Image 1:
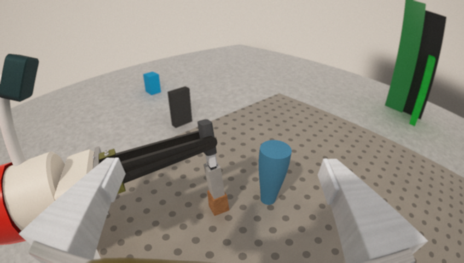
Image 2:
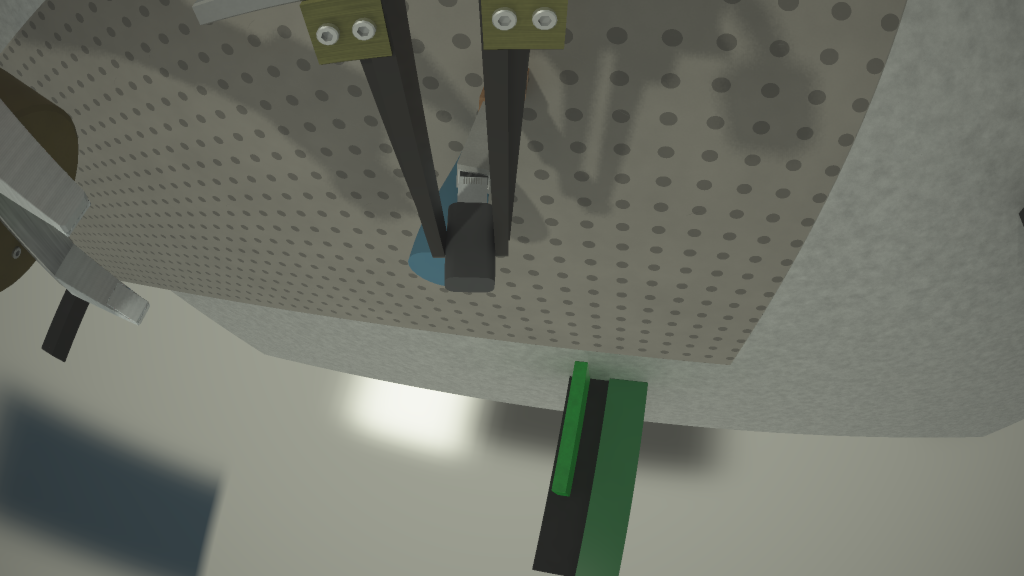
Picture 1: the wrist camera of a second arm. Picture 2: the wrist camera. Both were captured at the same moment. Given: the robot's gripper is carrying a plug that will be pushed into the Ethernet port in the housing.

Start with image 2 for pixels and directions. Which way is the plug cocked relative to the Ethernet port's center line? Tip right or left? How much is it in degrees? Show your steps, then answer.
Tip at (472, 181)
30 mm back along its center line: (470, 242)
If it were straight, that would be at (453, 237)
The difference has a component of 18.4 px right
At about 2.66 px/mm, that's 18.4 / 2.66 = 6.9 mm
Its tail end leans asin(6.9 / 30) = 13° that way, so its tip points left
Answer: left, 13°
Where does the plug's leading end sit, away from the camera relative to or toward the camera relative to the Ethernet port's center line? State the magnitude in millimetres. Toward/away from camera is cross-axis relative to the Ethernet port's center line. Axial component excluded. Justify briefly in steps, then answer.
Image 2: tip at (472, 181), Ethernet port at (473, 179)
Image 1: tip at (211, 164), Ethernet port at (211, 165)
Let g be the gap along the axis, d the offset away from image 2's camera, and s the offset to the right in image 2
s ≈ 0.0 mm
In image 2 it looks 1.1 mm out along the axis: 0.73 g + 0.68 d = 1.1
In image 1 it looks -0.1 mm across the axis (right is positive): 1.0 d - 0.08 s = -0.1
Solving: g = 1.6 mm, d = -0.1 mm
Answer: toward, 0.1 mm
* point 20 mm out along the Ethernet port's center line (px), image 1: (209, 151)
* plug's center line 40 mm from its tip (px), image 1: (205, 129)
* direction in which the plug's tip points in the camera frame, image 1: [0.11, 0.93, 0.35]
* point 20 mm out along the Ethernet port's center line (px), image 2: (461, 214)
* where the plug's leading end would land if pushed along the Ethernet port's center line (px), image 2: (473, 179)
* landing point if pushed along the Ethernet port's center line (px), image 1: (211, 165)
